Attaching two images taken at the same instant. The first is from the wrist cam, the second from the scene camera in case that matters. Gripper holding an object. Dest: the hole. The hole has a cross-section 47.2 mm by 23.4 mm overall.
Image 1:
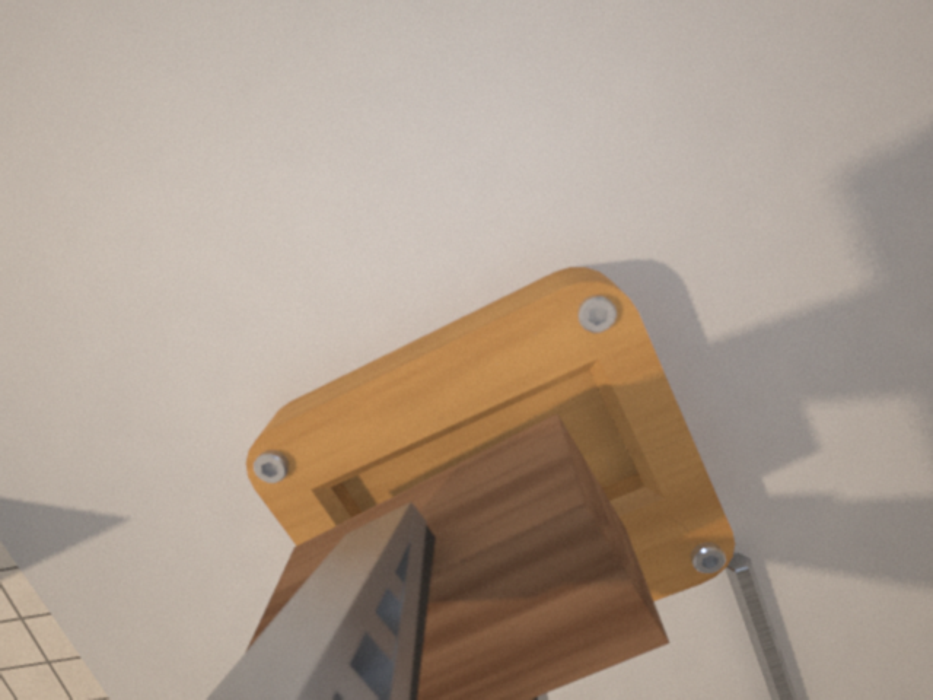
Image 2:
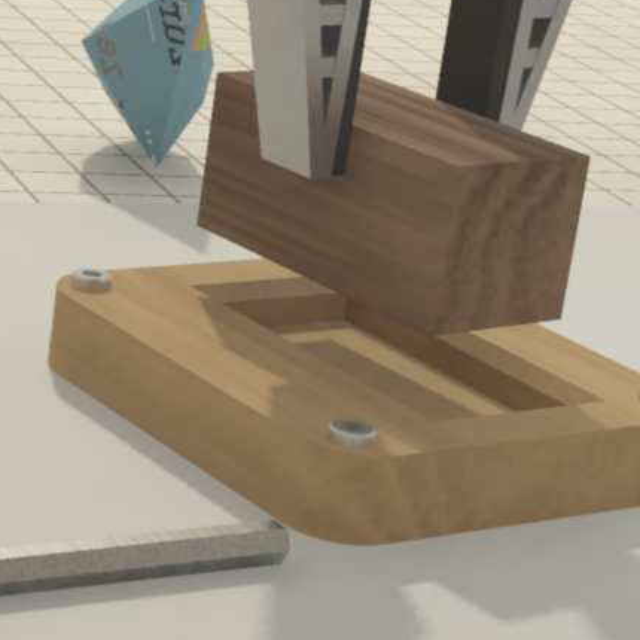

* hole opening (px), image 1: (486, 493)
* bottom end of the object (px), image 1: (457, 537)
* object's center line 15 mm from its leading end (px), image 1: (452, 614)
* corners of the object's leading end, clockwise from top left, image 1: (294, 546), (557, 412), (625, 527), (373, 641)
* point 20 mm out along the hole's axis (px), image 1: (488, 583)
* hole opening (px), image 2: (389, 340)
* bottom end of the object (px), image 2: (372, 271)
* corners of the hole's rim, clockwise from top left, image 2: (210, 289), (350, 278), (583, 396), (435, 414)
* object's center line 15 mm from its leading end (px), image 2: (389, 158)
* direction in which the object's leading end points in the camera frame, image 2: [-0.10, 0.95, 0.31]
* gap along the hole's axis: 8 mm
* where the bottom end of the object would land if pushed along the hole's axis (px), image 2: (363, 327)
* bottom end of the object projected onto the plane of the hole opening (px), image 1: (459, 506)
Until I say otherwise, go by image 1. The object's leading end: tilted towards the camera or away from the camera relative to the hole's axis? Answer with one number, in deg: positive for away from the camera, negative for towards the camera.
0
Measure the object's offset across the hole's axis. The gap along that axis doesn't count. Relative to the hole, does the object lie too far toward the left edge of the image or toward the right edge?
It lies too far toward the left edge.
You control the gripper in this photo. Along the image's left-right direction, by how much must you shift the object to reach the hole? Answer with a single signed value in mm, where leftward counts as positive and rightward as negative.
-5 mm
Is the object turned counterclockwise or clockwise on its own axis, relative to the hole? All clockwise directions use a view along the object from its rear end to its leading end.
counterclockwise
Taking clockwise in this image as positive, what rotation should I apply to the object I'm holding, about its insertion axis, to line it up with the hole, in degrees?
+3°
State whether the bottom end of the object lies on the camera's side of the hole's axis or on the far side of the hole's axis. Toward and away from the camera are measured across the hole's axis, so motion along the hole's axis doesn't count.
far side
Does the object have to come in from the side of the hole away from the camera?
Yes
